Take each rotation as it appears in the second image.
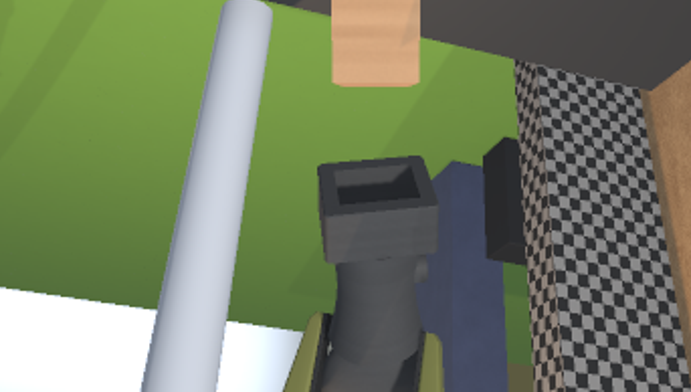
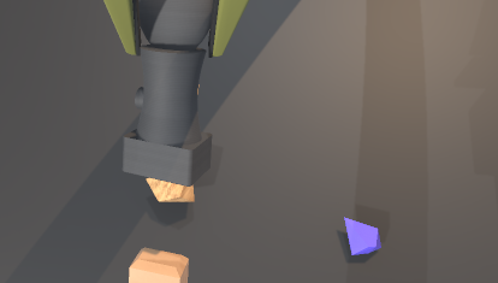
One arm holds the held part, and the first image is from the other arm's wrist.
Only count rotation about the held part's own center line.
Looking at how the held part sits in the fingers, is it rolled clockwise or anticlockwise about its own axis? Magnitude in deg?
clockwise, 24 deg
